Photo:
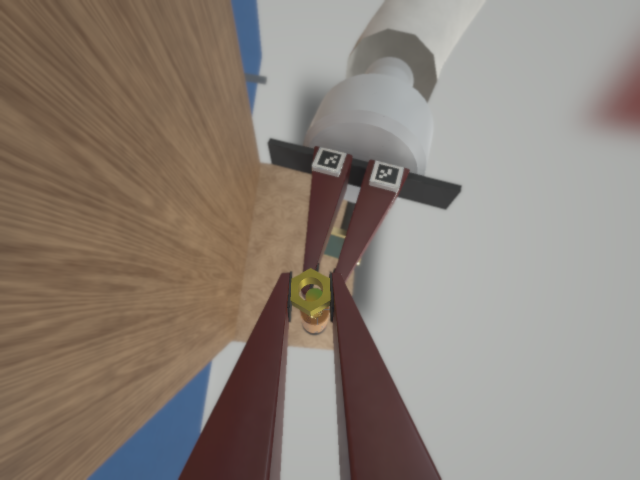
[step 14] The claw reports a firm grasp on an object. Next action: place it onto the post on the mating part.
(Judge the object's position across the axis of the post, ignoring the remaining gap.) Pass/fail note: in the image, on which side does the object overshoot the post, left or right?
Left

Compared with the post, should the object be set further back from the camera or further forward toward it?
Further back

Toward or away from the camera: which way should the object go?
Away from the camera

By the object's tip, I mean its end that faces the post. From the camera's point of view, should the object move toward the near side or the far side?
Toward the far side.
